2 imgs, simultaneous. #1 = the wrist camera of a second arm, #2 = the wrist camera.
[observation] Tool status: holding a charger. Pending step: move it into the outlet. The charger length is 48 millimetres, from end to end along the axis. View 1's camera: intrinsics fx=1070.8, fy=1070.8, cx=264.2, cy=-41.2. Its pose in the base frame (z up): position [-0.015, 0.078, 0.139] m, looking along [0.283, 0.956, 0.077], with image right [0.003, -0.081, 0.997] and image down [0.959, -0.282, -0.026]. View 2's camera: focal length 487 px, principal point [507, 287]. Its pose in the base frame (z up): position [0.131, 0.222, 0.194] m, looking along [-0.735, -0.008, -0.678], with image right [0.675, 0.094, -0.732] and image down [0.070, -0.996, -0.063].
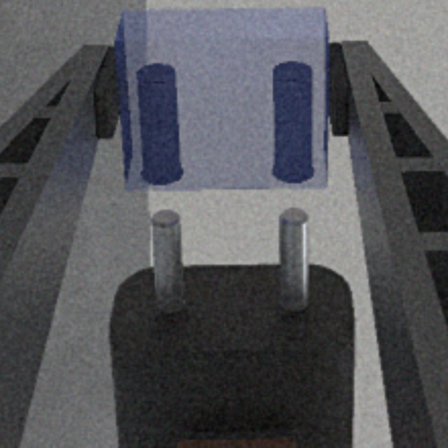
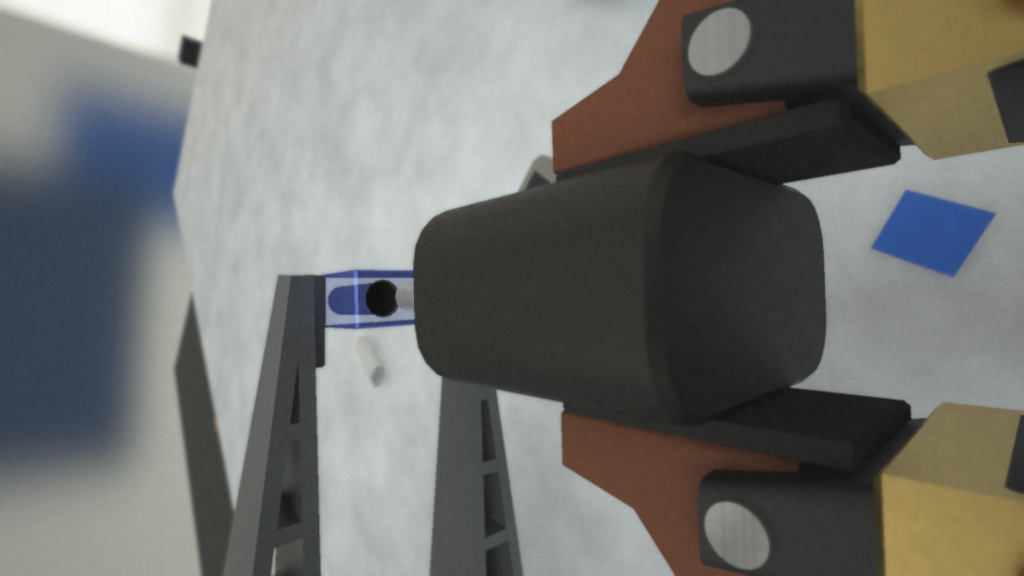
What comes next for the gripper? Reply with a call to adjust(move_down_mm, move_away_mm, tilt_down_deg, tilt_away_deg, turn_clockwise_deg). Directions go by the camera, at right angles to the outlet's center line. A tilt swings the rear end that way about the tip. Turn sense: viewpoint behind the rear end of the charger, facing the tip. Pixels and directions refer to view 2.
adjust(0.1, 0.1, -1, 0, 0)
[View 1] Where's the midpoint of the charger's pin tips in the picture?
[229, 215]
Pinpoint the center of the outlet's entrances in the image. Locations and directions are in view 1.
[227, 171]
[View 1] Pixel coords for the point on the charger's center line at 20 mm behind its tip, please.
[233, 323]
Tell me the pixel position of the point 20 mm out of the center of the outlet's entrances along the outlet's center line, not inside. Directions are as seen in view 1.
[231, 282]
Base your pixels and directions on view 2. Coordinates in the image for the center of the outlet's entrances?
[432, 296]
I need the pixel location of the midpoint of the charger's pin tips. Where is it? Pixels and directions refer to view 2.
[457, 295]
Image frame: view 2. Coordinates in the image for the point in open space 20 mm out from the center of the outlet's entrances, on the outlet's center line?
[507, 293]
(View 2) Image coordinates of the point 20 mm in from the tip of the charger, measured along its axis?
[544, 292]
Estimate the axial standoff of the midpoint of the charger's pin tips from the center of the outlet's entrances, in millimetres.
7.6
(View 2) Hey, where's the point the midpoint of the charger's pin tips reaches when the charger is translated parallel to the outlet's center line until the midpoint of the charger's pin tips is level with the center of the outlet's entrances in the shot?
[431, 296]
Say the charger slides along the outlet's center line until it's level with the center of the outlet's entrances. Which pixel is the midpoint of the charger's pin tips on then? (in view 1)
[228, 171]
